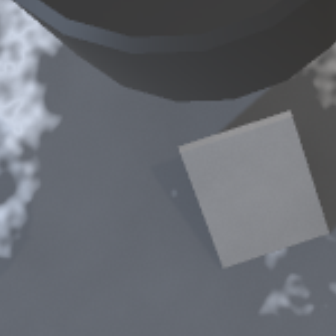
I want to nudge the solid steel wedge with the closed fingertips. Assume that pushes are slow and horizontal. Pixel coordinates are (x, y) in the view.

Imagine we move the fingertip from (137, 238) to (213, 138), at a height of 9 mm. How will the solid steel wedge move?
It slides, and turns clockwise by about 35° (seen from above).
